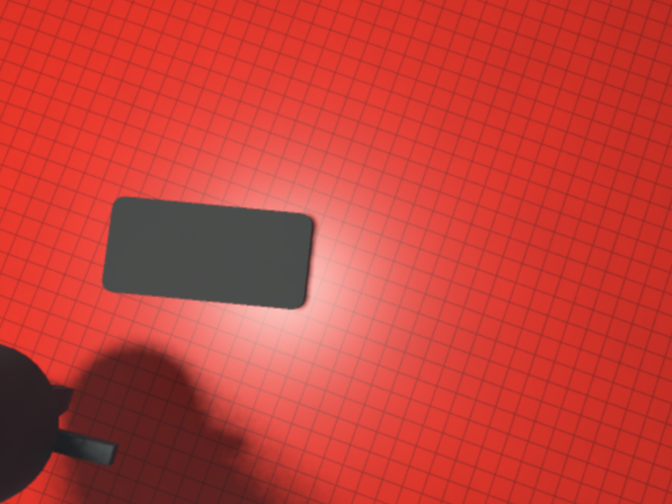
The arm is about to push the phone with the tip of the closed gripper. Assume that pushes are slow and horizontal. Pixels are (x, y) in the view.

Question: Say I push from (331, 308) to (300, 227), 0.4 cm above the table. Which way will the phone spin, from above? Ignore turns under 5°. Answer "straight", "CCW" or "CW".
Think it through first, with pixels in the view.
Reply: In the view, it goes mostly up.
The center of mass is at (209, 252).
The push's line passes right of the center of mass.
Pushing up, right of the center of mass, turns it counterclockwise.
Answer: CCW
